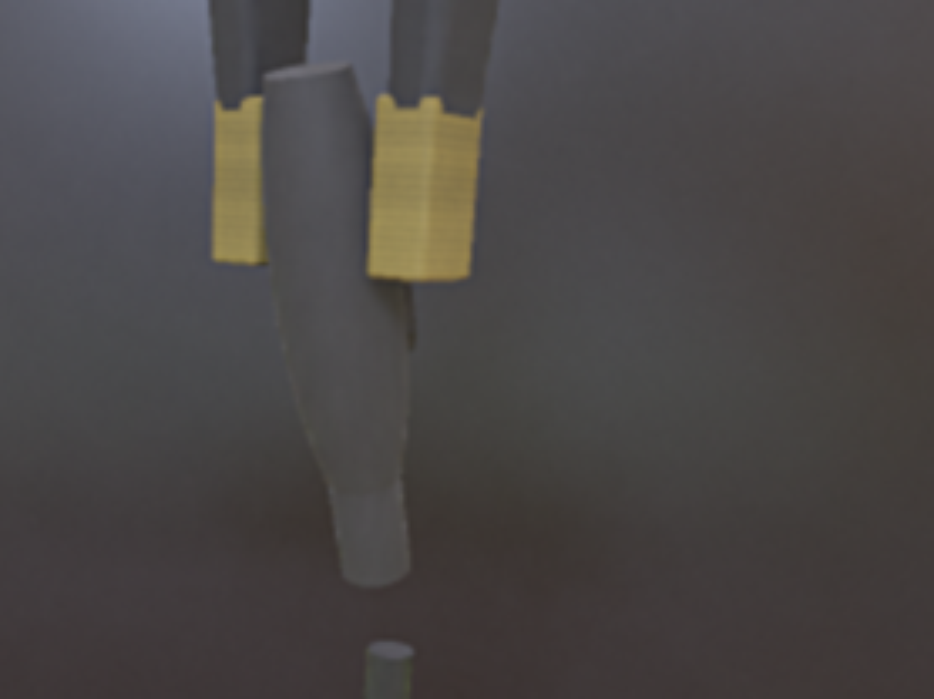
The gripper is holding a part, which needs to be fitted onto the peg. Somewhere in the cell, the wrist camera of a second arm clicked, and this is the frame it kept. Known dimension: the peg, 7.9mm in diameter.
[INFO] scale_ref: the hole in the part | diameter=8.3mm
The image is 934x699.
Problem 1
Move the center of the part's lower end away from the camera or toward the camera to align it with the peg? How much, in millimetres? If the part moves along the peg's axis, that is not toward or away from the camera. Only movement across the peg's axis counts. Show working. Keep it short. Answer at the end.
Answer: Leading end at (376, 569), peg at (390, 649)
Gap along the axis ≈ 14.2 mm
Pushed straight on, it lands at (370, 643)
Its miss has a component of 4.2 px away from the camera
Scale that way ≈ 2.07 px/mm
Offset = 4.2 / 2.07 = 2.0 mm
So: Toward, 2.0 mm
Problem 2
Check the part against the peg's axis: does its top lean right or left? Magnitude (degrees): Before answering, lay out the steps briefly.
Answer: Leading end at (376, 569)
50 mm back along its center line: (338, 294)
If it were straight, that would be at (400, 278)
The difference has a component of 57.5 px left
At about 6.31 px/mm, that's 57.5 / 6.31 = 9.1 mm
Its top leans asin(9.1 / 50) = 10° that way, so its leading end points right
So: Left, 10 degrees
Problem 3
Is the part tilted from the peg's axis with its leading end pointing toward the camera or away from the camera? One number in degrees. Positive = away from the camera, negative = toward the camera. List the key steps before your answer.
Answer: If it were straight, the part would be seen about 73° from end-on
It's seen about 58° from end-on
Its top leans 73 - 58 = 15° toward the camera, so its leading end points away from the camera
So: 15
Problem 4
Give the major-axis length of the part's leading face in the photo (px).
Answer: 68 px
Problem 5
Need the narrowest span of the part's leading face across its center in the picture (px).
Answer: 36 px
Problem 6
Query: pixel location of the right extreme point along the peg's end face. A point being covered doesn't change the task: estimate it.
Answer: (412, 651)
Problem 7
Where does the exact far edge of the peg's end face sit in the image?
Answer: (391, 641)
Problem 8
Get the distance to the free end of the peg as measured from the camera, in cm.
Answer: 19.1 cm
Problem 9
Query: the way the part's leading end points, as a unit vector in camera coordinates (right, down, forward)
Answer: [0.13, 0.86, 0.50]
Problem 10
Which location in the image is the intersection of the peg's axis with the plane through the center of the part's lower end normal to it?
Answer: (397, 574)
